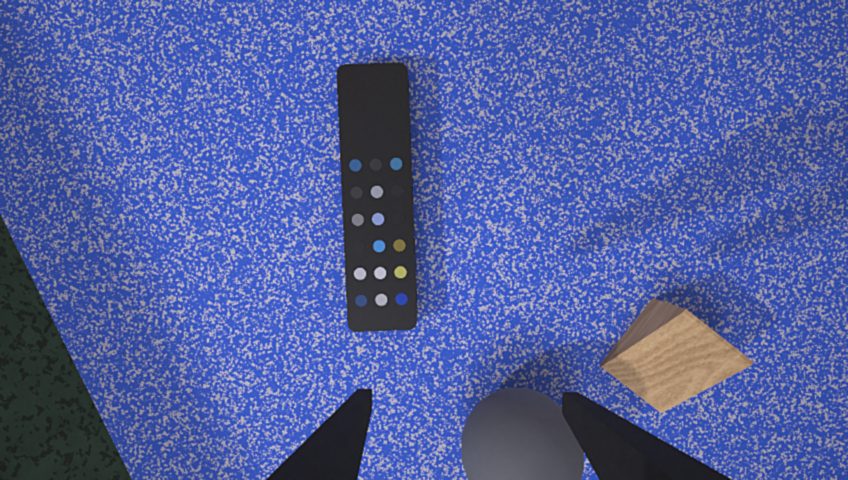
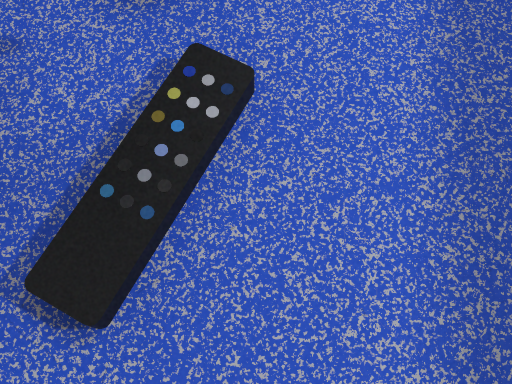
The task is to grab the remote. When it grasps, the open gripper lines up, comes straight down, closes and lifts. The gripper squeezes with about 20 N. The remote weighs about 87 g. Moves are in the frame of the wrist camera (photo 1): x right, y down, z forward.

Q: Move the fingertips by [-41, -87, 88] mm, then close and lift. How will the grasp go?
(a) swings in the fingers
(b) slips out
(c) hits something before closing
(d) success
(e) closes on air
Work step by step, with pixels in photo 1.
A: Open fingertips: [322, 200] and [447, 203]
Their height above the table: 9 mm
Way in: clear.
The fingers overlap it by 8 mm from their tips.
Width at the pads: 42 mm
Once gripped, the pads press on it head-on.
Weight: about 87 g
Center of mass: [378, 199], 1 mm horizontally from the middle of where it's gripped
The pads can hold that.
Answer: d

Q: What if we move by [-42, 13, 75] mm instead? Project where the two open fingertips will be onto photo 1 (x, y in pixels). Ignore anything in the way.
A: [314, 373] and [446, 375]

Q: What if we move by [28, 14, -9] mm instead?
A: [442, 445] and [643, 448]

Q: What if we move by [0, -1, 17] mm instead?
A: [377, 382] and [549, 385]

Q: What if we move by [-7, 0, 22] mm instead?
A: [362, 380] and [530, 383]
